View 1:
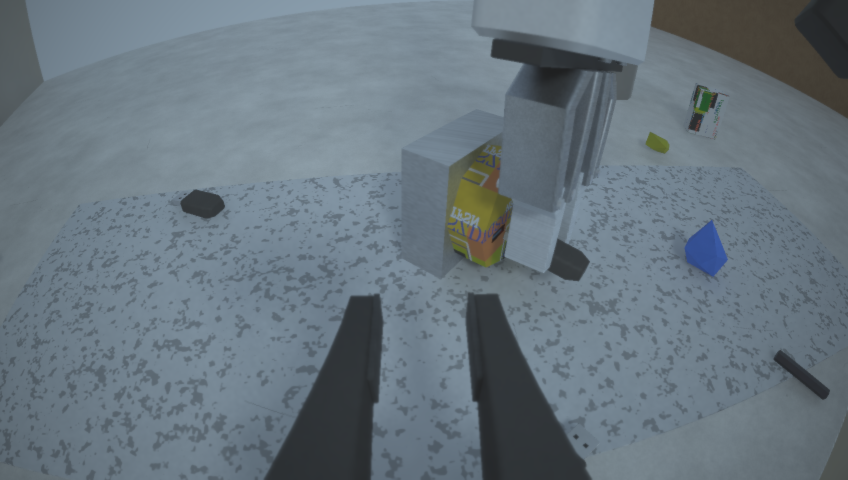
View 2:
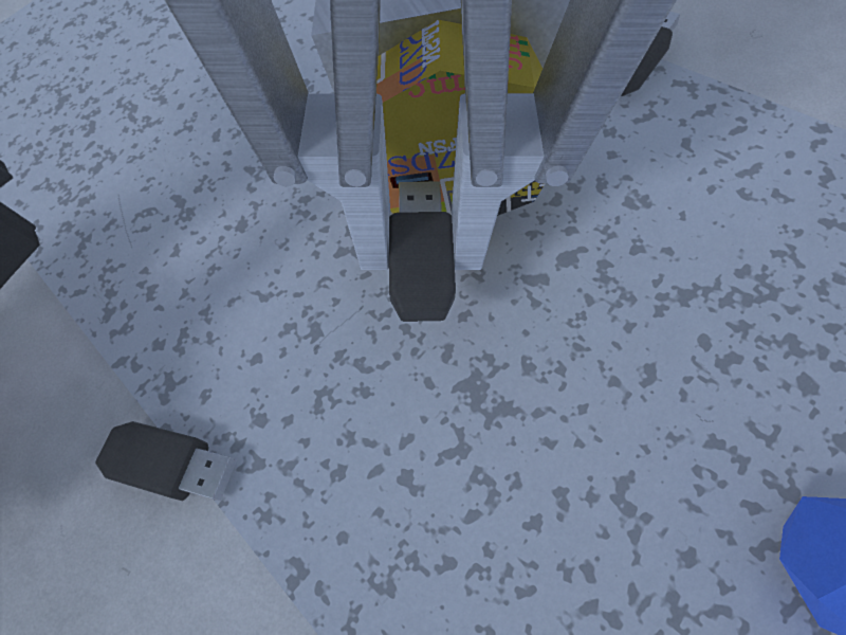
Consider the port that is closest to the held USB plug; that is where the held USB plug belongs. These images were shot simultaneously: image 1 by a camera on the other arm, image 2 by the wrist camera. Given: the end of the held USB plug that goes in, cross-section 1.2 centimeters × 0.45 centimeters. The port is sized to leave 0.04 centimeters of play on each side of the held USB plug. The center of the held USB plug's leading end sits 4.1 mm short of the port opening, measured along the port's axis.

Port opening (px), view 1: [498, 233]
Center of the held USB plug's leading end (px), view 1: [508, 230]
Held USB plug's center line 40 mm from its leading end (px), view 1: [581, 269]
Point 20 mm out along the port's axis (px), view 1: [534, 249]
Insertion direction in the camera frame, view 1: [-0.80, -0.40, 0.45]
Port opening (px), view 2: [411, 180]
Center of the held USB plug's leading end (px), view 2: [419, 186]
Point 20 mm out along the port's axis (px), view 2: [411, 234]
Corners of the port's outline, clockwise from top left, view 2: [388, 177], [431, 171], [433, 183], [392, 188]
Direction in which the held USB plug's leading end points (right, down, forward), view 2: [-0.02, -0.92, 0.39]
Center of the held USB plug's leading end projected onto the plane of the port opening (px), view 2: [419, 175]
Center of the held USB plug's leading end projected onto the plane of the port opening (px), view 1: [501, 227]
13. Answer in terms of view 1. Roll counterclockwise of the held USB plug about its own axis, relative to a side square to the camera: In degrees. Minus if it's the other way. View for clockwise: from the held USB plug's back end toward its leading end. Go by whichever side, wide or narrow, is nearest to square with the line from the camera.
29
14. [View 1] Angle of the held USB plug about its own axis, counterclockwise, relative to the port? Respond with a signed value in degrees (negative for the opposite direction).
-10
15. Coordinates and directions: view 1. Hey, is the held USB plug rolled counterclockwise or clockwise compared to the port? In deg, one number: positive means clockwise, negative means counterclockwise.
10
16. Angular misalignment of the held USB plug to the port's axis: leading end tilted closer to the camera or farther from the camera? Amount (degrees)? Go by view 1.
Closer, 3 degrees
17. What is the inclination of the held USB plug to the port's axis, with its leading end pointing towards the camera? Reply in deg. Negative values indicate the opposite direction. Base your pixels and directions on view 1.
3
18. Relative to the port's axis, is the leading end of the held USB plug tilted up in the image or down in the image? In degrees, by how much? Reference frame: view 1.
Up, 3 degrees
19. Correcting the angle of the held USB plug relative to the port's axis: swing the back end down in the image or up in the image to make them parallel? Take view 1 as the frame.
Up
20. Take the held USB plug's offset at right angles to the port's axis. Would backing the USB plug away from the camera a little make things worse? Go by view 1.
Yes
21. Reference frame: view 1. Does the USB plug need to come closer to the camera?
Yes.
